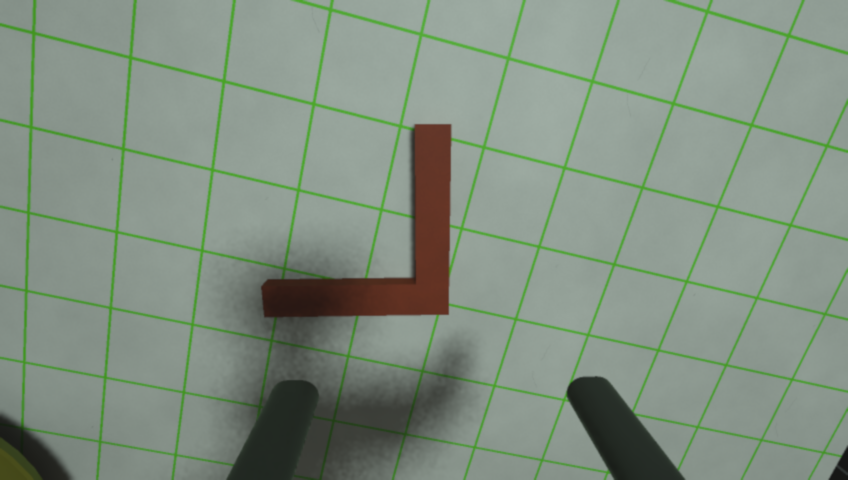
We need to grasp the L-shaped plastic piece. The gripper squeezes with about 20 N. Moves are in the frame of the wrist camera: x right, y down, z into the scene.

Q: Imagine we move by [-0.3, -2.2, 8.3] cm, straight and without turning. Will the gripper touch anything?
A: No.

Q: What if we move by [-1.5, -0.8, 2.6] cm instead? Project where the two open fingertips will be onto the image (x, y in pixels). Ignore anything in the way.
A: [295, 345] and [499, 343]

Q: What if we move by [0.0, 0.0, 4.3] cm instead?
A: [346, 354] and [529, 352]

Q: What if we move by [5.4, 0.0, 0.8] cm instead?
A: [499, 383] and [726, 380]

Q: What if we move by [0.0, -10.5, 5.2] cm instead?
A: [350, 92] and [524, 94]
